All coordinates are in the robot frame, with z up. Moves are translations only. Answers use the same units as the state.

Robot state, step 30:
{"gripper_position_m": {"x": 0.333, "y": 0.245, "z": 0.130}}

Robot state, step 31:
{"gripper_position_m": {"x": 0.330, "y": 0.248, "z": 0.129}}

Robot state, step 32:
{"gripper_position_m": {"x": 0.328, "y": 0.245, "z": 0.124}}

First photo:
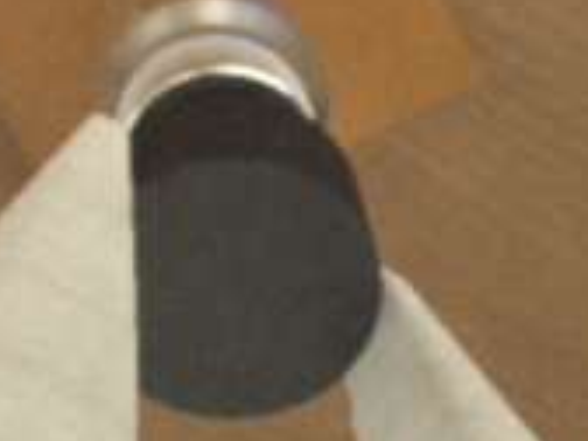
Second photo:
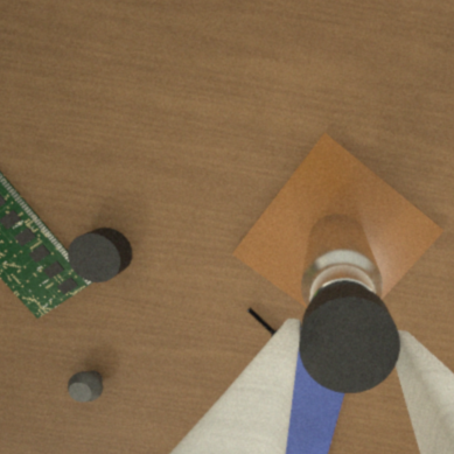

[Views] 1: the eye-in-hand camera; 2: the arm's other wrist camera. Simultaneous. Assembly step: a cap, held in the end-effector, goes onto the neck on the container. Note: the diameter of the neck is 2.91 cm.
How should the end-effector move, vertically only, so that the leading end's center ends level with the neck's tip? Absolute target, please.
{"x": 0.328, "y": 0.245, "z": 0.111}
